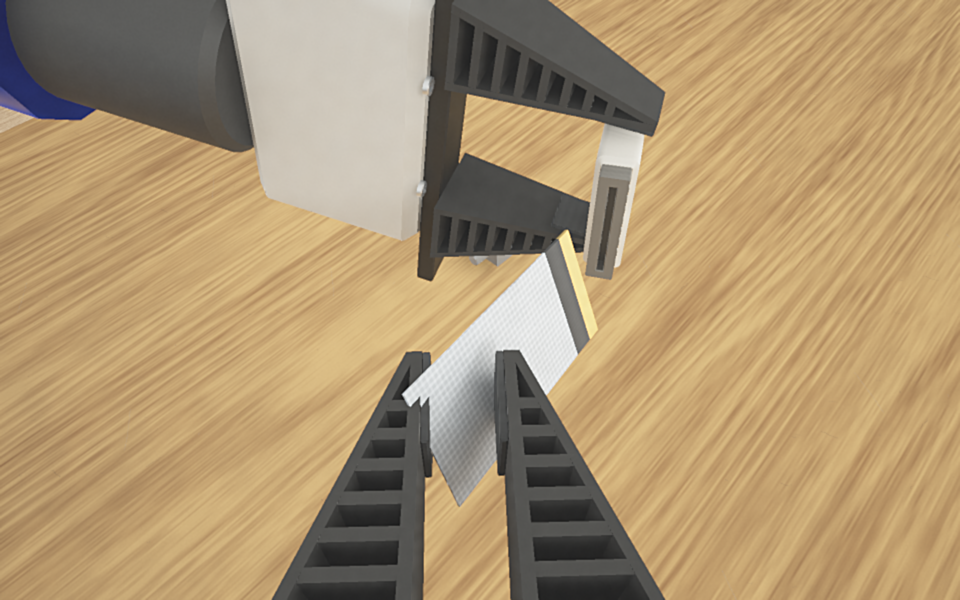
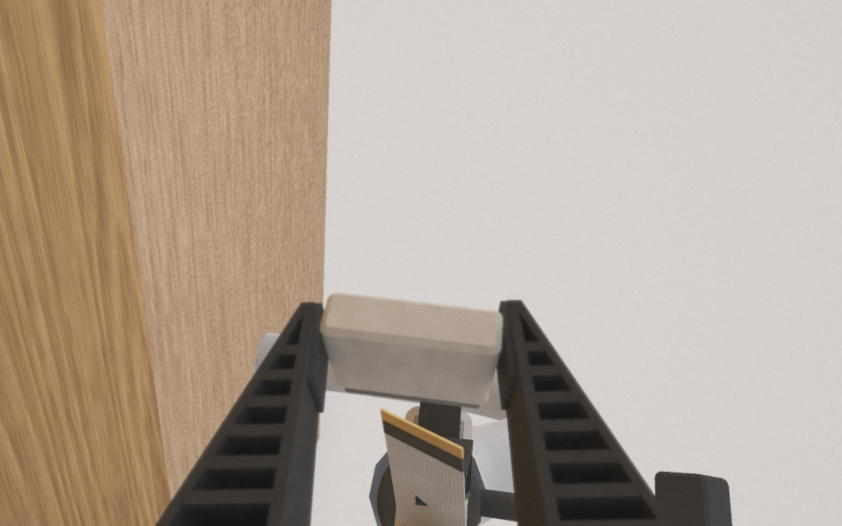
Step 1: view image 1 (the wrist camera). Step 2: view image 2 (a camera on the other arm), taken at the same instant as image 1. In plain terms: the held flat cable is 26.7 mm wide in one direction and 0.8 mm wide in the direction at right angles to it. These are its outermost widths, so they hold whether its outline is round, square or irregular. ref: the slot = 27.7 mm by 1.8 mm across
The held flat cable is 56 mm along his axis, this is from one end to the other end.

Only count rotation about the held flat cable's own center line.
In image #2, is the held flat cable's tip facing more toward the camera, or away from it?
toward

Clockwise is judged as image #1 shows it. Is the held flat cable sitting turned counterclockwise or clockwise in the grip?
counterclockwise
